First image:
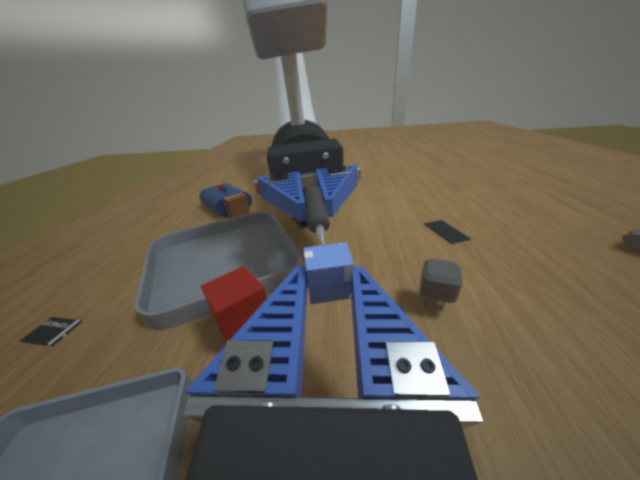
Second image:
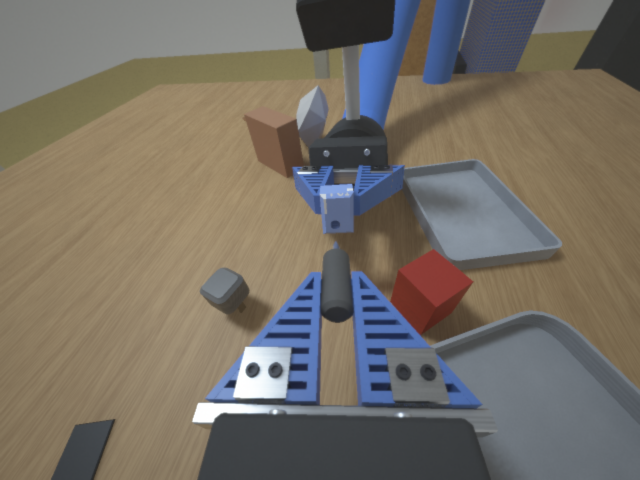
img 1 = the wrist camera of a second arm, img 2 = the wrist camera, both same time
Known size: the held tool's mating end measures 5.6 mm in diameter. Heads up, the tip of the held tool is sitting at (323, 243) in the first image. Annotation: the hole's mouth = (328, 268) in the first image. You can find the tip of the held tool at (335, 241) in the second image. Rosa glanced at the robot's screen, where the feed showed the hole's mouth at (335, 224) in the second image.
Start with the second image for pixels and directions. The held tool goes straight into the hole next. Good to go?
Yes. It's lined up and straight, so guide it straight in.
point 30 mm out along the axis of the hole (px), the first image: (320, 231)
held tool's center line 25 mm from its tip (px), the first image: (317, 217)
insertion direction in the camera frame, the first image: [0.14, 0.71, -0.69]
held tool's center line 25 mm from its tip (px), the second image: (336, 268)
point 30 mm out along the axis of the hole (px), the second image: (335, 251)
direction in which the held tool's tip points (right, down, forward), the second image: [0.04, -0.56, 0.83]
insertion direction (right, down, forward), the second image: [0.04, -0.56, 0.83]
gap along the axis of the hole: 0.0194 m
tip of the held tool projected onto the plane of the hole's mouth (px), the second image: (335, 225)
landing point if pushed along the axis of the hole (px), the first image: (328, 268)
